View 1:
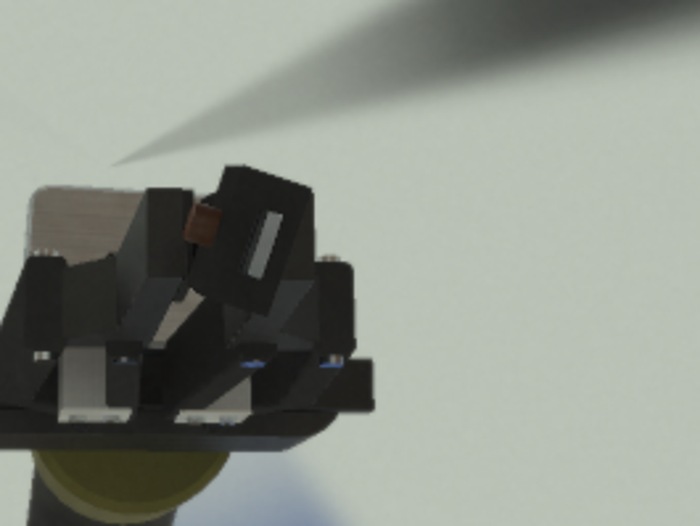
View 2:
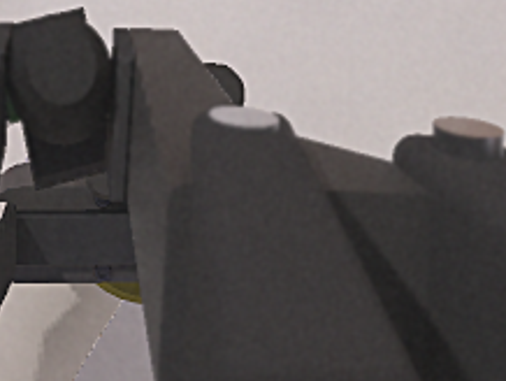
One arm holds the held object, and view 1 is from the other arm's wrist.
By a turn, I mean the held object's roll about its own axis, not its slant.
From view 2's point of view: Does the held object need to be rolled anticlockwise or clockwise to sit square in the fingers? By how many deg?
16° clockwise
